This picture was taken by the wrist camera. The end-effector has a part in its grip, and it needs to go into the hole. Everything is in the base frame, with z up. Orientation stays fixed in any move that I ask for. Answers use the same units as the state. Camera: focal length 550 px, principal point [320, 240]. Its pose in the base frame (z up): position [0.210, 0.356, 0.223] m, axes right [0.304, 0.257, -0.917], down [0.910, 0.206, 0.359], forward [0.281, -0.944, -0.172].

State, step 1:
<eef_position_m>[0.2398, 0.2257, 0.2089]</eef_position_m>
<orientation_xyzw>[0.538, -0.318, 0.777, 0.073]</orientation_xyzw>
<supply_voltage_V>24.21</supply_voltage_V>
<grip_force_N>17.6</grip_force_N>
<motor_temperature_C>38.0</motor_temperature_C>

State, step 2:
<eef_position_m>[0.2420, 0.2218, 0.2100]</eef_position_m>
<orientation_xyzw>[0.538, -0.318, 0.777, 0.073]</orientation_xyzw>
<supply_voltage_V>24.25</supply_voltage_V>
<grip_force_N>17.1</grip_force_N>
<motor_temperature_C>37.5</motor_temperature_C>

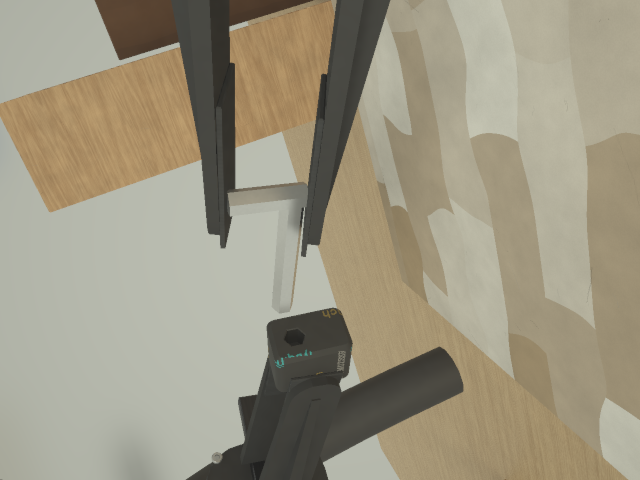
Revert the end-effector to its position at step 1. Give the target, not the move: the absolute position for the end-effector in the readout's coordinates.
[0.2398, 0.2257, 0.2089]
